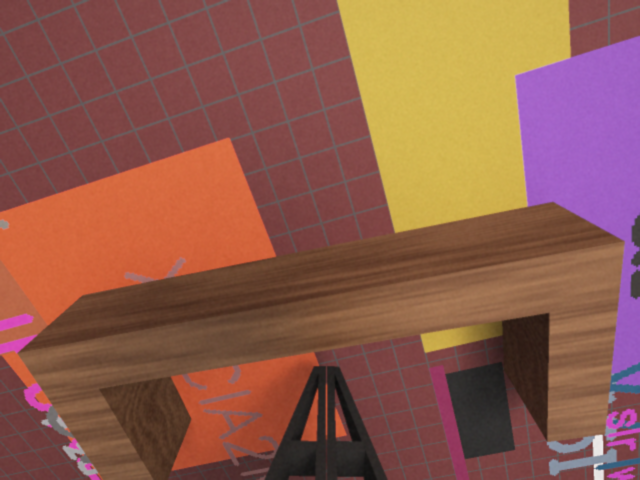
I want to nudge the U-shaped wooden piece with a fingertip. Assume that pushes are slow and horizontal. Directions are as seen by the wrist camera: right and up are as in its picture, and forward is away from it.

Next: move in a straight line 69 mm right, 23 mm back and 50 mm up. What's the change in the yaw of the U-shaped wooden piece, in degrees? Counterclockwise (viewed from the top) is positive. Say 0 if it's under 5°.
11

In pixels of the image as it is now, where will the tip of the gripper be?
(611, 200)

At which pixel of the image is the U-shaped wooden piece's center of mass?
(314, 329)
